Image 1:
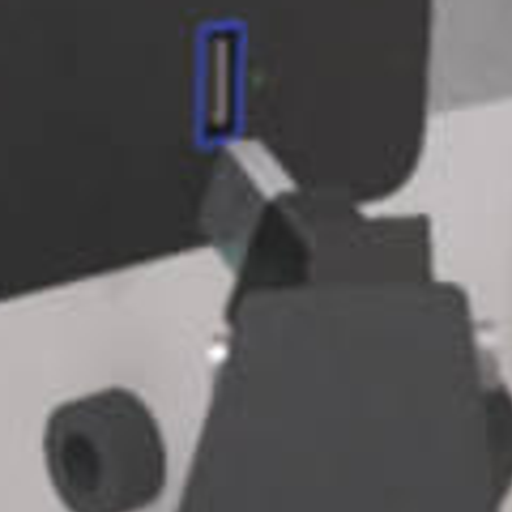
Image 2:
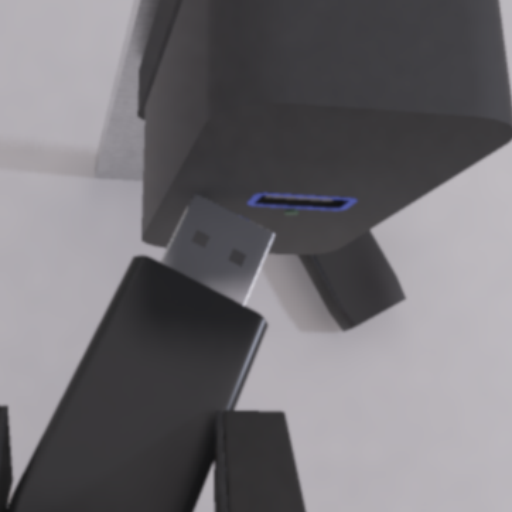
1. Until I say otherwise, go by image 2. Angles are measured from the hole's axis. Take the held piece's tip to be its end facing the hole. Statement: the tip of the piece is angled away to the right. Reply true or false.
true
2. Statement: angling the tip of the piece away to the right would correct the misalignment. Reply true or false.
false
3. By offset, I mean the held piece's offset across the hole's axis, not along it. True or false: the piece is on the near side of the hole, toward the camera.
True
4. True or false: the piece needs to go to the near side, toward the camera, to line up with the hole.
False
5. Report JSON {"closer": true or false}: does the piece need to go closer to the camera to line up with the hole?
{"closer": false}
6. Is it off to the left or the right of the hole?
left
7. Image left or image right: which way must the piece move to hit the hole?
Image right
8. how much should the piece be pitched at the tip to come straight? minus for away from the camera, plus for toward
+15°
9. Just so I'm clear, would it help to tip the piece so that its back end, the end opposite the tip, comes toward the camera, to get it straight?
No
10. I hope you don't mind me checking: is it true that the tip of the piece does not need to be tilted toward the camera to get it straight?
No
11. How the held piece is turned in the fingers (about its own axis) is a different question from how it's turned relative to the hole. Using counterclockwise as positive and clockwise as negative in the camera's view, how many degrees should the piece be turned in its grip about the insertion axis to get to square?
+12°
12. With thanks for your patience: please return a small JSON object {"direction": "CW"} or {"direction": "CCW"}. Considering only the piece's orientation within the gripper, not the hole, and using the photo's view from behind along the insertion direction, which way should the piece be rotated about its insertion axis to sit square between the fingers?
{"direction": "CCW"}
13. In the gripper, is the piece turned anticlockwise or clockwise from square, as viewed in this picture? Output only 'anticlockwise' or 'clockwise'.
clockwise
